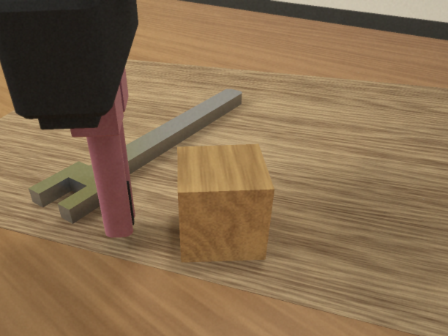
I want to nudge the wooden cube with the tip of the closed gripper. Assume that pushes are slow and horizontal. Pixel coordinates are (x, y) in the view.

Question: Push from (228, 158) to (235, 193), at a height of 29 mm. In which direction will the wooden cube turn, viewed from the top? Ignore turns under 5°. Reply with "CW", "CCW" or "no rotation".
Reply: CW
